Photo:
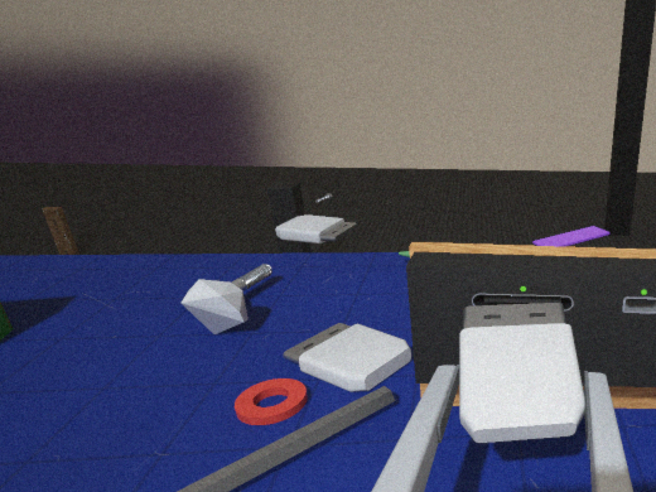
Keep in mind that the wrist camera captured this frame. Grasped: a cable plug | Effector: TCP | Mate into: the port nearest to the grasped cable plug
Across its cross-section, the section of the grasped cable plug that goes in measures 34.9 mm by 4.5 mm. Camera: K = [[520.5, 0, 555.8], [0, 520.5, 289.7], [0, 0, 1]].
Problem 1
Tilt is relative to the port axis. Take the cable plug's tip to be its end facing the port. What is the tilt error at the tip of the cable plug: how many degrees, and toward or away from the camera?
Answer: 20.1° toward the camera

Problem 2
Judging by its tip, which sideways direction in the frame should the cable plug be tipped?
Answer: Right
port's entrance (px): x=522, y=302
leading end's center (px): x=513, y=308
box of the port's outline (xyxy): [474, 294, 571, 309]
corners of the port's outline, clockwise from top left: x=474, y=294, x=571, y=296, x=570, y=309, x=474, y=307
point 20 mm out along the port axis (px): x=521, y=330
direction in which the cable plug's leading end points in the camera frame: [-0.13, -0.72, 0.68]
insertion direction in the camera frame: [-0.04, -0.43, 0.90]
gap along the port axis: 5.4 mm
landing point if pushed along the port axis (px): x=514, y=301
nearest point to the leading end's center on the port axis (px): x=522, y=309
